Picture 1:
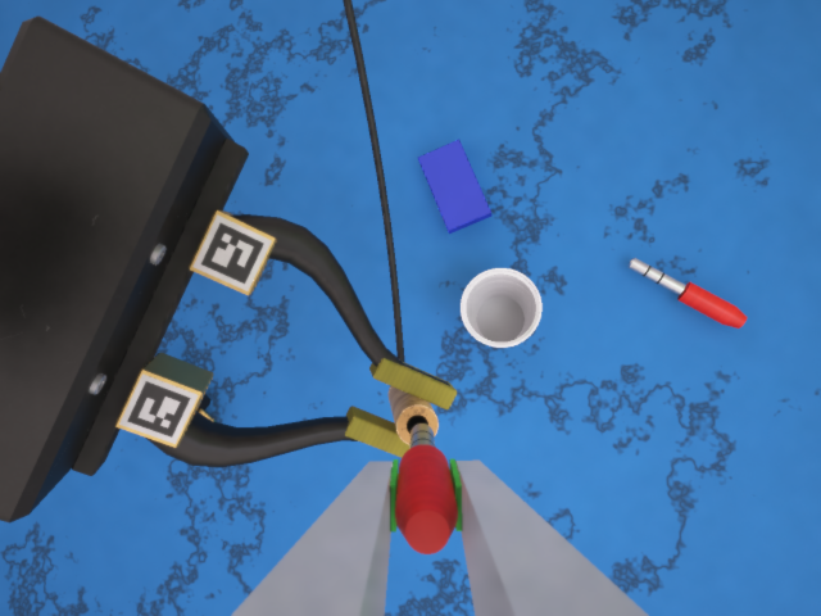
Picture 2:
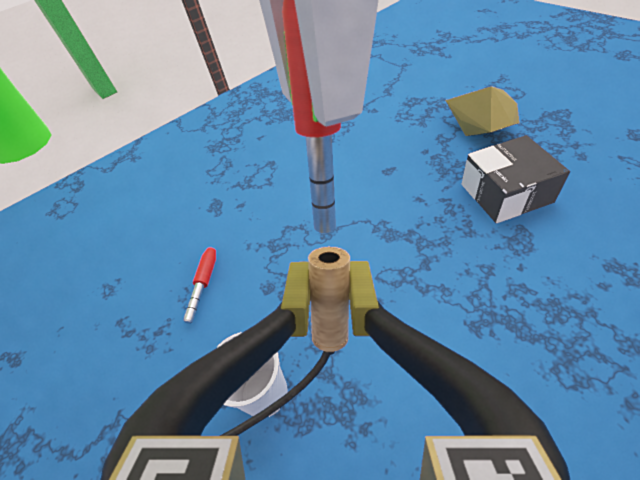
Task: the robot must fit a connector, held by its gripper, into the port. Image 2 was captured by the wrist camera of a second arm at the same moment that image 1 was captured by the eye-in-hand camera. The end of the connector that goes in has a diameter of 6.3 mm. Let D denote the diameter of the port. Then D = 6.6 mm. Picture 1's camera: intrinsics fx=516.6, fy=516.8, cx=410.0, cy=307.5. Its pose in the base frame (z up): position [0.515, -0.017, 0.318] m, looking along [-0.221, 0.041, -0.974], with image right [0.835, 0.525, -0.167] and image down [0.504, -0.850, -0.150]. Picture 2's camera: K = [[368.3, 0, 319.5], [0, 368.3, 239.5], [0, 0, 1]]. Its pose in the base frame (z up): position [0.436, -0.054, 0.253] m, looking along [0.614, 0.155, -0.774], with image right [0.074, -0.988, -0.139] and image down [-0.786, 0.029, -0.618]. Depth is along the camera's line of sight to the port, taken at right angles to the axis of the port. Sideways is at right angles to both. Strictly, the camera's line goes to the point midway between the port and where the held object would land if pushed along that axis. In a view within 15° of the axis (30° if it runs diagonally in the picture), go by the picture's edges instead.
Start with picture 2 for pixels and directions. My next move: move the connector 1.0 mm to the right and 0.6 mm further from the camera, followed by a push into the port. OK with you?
No. Swing the connector's tail end 2.3° to the right and 9.0° further from the camera, pivoting on its tip. Then make that move, and slide it straight in.
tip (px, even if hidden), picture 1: [421, 434]
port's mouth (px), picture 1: [417, 425]
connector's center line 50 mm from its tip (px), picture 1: [425, 505]
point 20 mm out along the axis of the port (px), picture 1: [427, 452]
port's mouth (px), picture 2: [329, 257]
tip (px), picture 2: [325, 228]
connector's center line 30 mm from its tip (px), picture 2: [318, 127]
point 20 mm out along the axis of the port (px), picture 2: [328, 196]
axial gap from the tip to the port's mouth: 10.1 mm
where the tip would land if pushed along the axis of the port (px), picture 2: [325, 258]
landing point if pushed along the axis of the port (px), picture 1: [417, 421]
